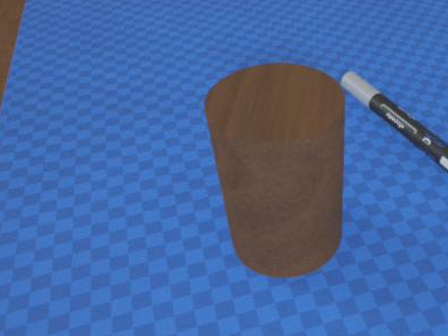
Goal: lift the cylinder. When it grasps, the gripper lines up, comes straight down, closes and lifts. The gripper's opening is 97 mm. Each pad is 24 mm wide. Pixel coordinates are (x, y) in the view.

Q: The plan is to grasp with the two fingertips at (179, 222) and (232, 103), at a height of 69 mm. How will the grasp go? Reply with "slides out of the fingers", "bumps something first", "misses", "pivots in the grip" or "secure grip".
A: slides out of the fingers
